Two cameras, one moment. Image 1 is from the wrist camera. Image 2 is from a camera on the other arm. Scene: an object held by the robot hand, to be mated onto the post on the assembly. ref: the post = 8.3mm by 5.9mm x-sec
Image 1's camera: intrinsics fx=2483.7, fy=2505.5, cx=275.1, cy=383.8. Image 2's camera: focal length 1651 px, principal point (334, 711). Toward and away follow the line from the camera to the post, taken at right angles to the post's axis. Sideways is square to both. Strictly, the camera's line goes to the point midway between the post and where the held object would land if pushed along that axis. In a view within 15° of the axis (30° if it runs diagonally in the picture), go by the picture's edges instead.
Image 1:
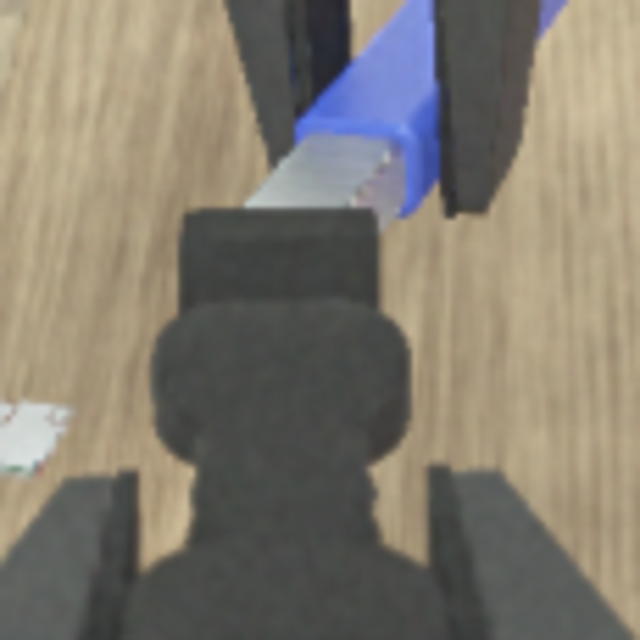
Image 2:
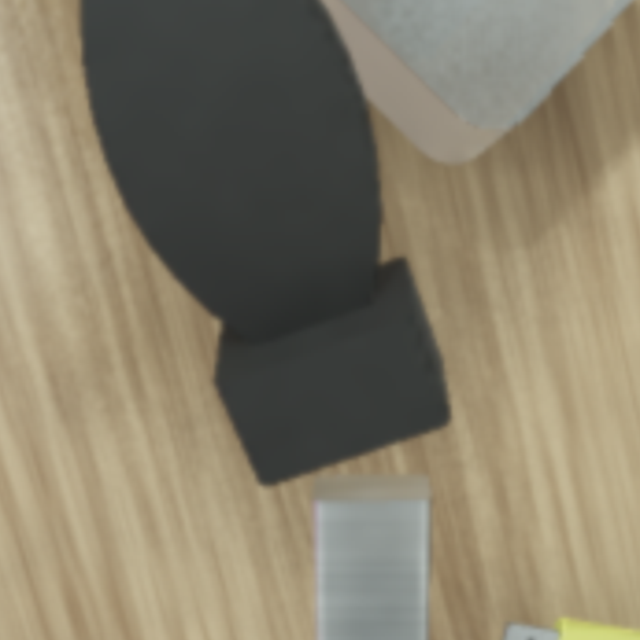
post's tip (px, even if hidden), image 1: (285, 255)
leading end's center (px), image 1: (280, 285)
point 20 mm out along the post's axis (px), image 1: (187, 377)
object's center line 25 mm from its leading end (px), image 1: (281, 399)
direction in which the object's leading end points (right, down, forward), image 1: [0.00, -0.32, 0.95]
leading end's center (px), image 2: (354, 423)
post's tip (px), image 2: (371, 487)
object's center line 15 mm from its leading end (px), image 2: (274, 225)
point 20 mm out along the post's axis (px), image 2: (370, 197)
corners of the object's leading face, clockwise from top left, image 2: (263, 420), (443, 358), (454, 426), (259, 492)
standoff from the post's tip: 4.7 mm
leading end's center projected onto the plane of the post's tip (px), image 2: (354, 487)
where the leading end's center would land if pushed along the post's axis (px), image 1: (301, 258)

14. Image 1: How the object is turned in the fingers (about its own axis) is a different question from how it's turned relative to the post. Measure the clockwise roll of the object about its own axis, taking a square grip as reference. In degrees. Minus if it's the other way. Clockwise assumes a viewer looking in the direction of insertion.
0.0

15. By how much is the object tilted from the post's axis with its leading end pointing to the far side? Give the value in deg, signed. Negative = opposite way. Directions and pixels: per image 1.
19.2

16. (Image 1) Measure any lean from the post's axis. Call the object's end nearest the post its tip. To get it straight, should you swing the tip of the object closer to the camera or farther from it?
closer

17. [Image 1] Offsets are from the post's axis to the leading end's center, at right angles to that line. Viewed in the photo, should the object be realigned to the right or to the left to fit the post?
Left

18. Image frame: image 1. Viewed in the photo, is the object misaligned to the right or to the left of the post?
Right

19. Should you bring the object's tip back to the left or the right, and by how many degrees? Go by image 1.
The right, 10.1°

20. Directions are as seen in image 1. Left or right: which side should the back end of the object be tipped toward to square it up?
Left
